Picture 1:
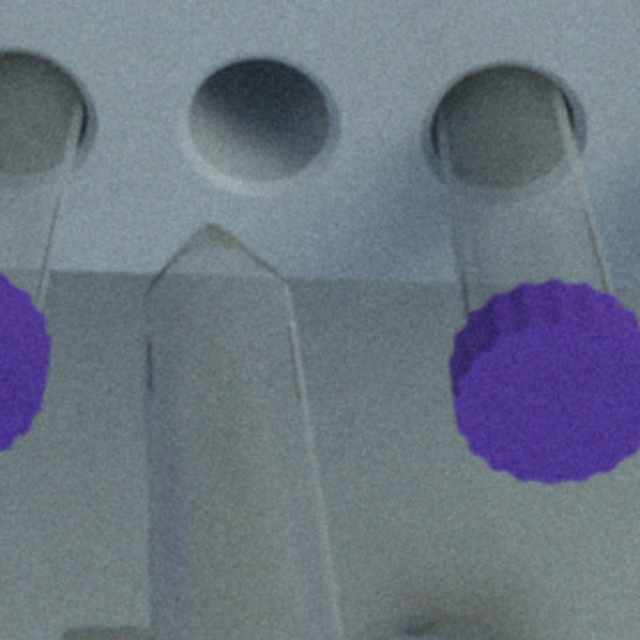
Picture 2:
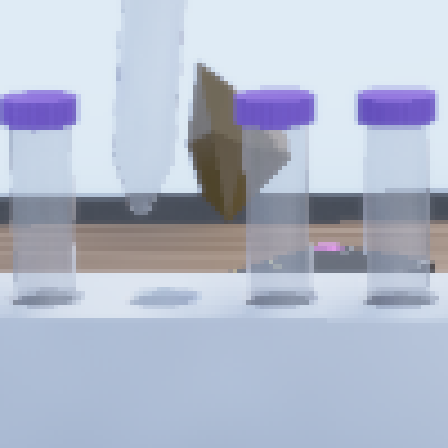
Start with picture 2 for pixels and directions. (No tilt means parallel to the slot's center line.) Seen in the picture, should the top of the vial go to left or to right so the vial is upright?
left
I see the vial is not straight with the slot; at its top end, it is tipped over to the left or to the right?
It is tipped to the right.
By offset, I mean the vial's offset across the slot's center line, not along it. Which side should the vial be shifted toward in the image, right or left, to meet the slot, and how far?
Right, 4 mm
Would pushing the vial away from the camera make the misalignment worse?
No
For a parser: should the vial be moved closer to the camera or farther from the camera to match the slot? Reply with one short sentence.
It should be moved farther from the camera.
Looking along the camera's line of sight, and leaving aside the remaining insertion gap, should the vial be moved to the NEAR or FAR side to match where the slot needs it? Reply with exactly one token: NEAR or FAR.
FAR
